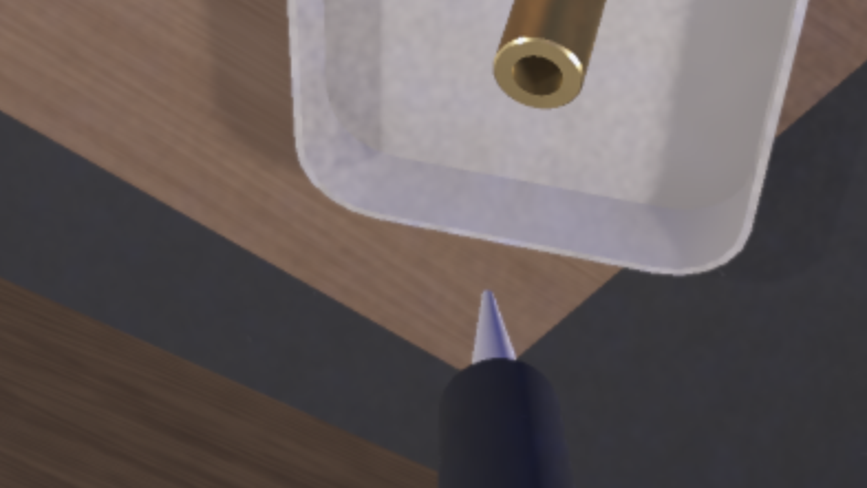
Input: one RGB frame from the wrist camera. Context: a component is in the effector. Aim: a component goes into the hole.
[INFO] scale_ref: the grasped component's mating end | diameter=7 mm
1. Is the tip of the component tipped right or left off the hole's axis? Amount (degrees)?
Left, 6 degrees

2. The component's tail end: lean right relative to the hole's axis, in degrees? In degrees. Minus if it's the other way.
6
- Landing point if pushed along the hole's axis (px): (555,64)
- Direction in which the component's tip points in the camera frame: [0.01, -0.29, 0.96]

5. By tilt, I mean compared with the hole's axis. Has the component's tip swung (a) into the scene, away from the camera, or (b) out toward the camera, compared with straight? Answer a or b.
a

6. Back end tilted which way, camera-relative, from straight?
Toward the camera.

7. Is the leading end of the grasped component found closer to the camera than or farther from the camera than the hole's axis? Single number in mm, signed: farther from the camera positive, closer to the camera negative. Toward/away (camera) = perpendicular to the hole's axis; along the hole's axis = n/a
-3.0

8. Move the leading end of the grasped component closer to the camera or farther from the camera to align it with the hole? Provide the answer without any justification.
Farther
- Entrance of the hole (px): (537,75)
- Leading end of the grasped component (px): (487,295)
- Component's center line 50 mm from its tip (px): (502,445)
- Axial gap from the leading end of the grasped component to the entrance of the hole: 44.7 mm
